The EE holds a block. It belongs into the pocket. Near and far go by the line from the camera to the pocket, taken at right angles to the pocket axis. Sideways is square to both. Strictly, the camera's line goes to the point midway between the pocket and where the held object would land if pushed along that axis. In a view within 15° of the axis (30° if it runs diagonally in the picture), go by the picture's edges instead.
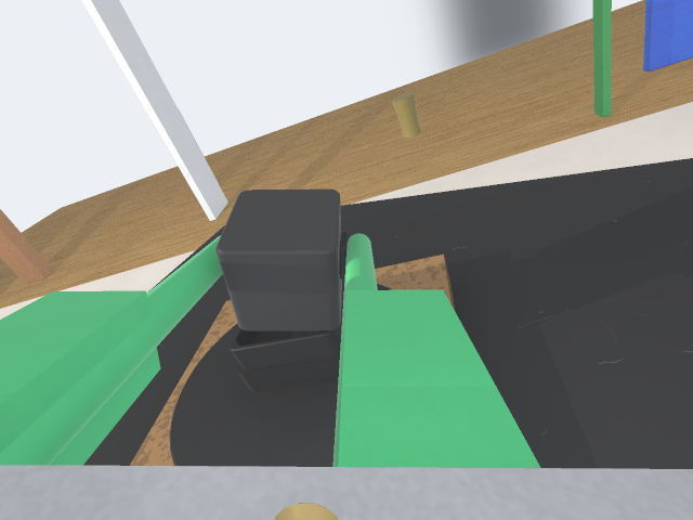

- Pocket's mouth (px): (290, 304)
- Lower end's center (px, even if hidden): (294, 294)
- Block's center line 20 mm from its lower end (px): (287, 248)
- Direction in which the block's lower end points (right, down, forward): [0.02, 0.76, 0.65]
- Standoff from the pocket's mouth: 0.0068 m
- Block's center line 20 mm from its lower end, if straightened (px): (269, 245)
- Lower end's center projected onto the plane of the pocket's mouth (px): (302, 310)
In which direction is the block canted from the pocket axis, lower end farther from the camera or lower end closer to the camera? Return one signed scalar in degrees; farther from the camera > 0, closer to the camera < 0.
16
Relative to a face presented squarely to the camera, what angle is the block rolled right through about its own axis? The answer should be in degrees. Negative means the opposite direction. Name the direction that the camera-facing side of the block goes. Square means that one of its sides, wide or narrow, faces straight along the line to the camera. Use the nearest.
-12
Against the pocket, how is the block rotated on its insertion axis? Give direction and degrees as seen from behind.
Anticlockwise 5°
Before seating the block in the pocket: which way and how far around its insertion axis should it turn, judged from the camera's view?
clockwise 5°
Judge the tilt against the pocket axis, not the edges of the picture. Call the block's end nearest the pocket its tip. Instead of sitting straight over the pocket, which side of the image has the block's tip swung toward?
Left
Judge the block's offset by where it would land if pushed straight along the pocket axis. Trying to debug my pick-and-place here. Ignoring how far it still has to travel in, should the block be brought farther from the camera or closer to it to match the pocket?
Farther
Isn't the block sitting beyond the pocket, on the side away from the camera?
No
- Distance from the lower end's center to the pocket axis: 0.0069 m
